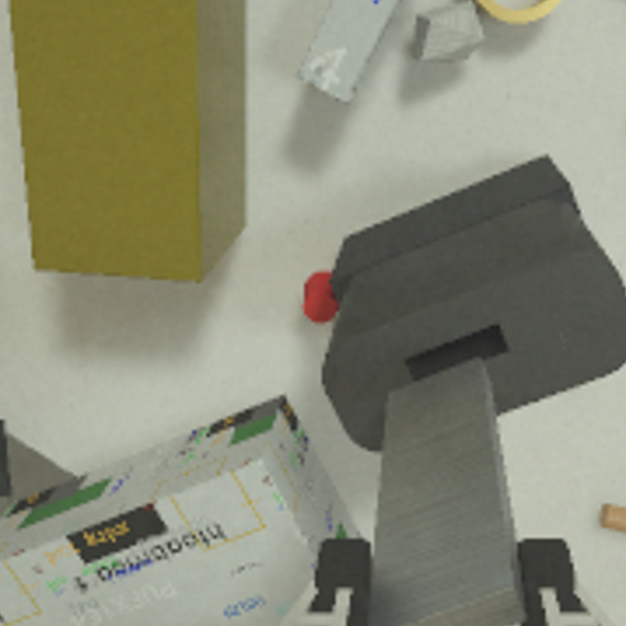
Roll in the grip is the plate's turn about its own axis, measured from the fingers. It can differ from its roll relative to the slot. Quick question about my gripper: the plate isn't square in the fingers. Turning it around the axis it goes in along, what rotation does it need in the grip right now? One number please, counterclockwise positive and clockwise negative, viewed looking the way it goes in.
-24°

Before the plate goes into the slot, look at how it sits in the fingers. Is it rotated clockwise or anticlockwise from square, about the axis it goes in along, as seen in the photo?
It's rotated anticlockwise from square.

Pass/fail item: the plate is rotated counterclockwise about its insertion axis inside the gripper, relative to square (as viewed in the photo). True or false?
True

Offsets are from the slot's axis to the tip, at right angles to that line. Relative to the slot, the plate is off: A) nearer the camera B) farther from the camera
B

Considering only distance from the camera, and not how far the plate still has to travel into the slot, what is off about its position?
It is too far from the camera

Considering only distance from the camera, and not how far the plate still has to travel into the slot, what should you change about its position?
Move it closer to the camera

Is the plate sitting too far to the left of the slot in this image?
Yes
